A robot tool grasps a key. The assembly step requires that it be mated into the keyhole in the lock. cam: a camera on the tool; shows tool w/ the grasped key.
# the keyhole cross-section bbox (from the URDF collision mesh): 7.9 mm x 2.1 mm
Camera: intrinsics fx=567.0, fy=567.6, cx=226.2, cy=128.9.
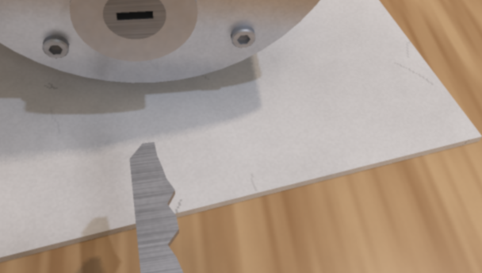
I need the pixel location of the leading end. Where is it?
[148, 145]
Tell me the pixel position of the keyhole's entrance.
[134, 15]
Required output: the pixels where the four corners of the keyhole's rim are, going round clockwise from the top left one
[115, 12], [152, 10], [153, 18], [117, 20]
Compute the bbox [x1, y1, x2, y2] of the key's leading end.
[142, 141, 154, 148]
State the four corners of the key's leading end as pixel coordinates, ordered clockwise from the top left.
[142, 143], [154, 141], [154, 146], [143, 148]
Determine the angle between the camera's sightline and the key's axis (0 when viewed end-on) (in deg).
58.9 degrees
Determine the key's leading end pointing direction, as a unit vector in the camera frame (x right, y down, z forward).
[-0.17, -0.84, 0.52]
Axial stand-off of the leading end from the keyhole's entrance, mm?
31.3 mm
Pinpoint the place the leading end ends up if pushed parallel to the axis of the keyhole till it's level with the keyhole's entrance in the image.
[144, 35]
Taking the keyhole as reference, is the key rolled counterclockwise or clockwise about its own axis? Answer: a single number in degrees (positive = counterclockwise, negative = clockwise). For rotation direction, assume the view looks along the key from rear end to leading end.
0.0
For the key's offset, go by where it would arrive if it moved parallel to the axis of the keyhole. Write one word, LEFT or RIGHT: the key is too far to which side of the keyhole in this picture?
RIGHT
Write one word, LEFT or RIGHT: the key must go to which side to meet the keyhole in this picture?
LEFT
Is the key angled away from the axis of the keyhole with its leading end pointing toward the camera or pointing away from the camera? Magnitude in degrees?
toward, 6.7 degrees
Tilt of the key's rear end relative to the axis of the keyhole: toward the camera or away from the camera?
away
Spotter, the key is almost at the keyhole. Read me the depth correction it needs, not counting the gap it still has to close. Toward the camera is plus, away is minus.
+5.7 mm
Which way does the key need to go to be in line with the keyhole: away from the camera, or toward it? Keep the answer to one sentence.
It needs to go toward the camera.
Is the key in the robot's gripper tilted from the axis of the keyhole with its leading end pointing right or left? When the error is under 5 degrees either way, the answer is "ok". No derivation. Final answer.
ok
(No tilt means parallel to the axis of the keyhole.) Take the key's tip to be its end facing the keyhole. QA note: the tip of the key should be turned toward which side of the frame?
Right
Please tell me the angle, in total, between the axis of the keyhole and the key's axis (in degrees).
7.8 degrees
